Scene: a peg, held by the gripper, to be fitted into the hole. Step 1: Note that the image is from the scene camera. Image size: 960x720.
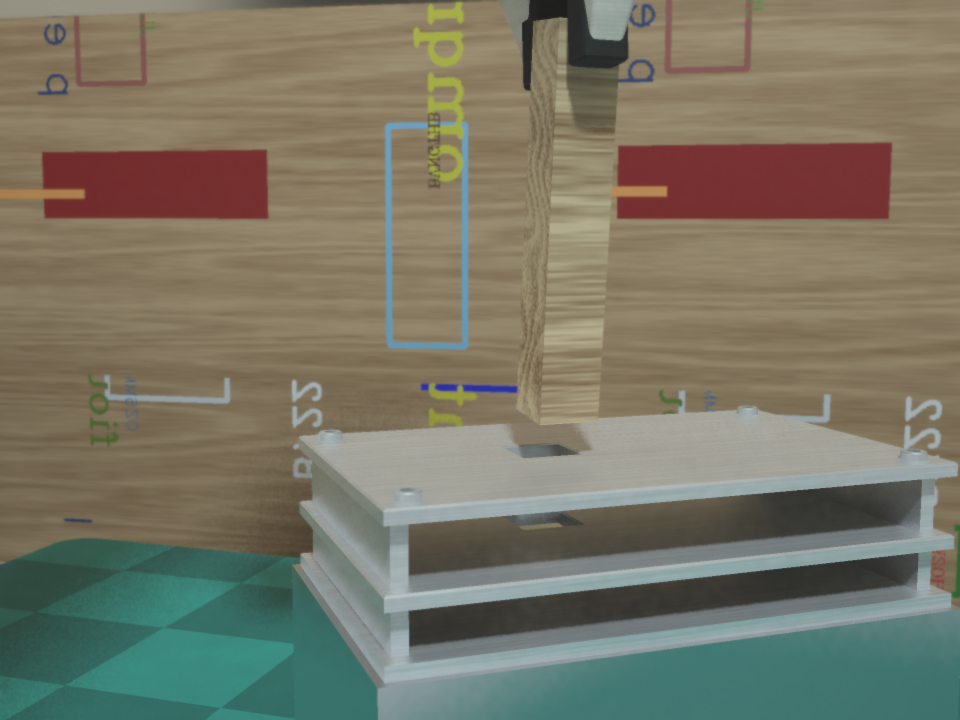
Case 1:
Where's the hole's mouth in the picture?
[542, 450]

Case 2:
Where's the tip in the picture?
[556, 415]

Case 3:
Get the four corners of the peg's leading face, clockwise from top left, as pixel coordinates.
[516, 408], [572, 405], [597, 421], [539, 425]

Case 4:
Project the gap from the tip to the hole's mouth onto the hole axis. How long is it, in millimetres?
7.3 mm

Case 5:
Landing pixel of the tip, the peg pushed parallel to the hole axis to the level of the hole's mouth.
[556, 452]

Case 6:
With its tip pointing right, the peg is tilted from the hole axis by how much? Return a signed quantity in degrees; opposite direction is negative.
-2

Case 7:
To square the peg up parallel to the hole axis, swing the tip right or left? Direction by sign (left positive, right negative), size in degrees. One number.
-2

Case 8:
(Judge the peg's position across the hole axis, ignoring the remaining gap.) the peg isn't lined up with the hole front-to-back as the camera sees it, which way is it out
forward, toward the camera

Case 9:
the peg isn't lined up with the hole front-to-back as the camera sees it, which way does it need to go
back, away from the camera

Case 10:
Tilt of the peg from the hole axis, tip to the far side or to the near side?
far side
